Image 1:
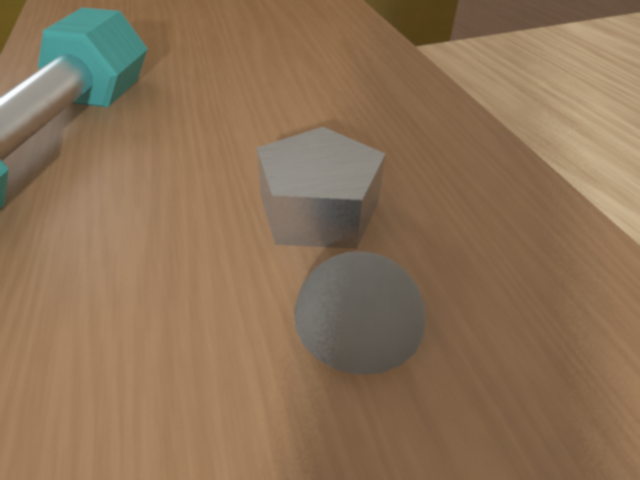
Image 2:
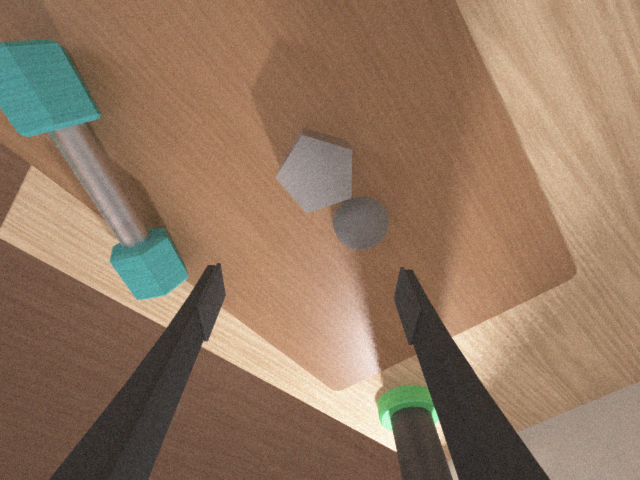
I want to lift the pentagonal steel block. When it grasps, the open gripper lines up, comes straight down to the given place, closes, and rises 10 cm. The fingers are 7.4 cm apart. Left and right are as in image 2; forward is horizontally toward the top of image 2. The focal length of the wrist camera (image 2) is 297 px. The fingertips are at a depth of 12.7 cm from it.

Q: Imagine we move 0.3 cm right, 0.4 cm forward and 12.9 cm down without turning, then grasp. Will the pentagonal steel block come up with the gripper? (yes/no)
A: yes

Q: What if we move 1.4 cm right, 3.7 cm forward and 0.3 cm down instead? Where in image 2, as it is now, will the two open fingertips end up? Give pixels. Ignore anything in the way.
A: (246, 193) and (444, 199)

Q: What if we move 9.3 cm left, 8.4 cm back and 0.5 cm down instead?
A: (89, 389) and (218, 390)
